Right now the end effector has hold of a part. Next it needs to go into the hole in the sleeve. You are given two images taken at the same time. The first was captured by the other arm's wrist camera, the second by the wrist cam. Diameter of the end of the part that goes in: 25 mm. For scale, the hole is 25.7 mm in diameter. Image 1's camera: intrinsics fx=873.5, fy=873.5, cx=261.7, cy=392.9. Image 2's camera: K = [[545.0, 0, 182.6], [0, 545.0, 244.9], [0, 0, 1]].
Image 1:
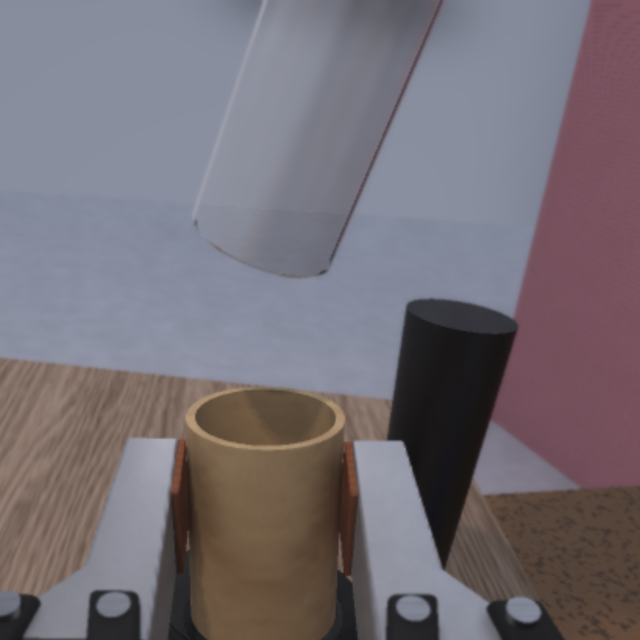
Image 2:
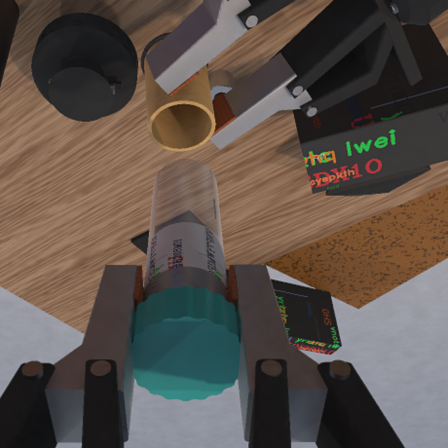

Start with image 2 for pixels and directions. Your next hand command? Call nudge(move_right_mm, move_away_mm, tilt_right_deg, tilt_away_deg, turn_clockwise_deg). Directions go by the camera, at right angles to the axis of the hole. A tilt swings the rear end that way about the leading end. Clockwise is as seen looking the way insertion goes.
nudge(1.0, -2.1, 3, 21, 0)
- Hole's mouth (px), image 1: (265, 415)
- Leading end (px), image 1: (260, 244)
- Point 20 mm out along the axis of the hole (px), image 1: (266, 309)
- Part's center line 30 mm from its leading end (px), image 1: (326, 71)
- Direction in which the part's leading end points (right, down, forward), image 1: [-0.34, 0.81, 0.48]
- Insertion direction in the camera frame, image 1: [-0.01, 0.93, 0.38]
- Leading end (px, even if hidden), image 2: (185, 186)
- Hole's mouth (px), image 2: (181, 127)
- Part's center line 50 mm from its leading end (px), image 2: (185, 262)
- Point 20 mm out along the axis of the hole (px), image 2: (185, 162)
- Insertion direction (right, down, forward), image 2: [-0.08, -0.82, 0.56]
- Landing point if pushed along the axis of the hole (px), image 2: (179, 131)
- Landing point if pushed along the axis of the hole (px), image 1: (258, 411)
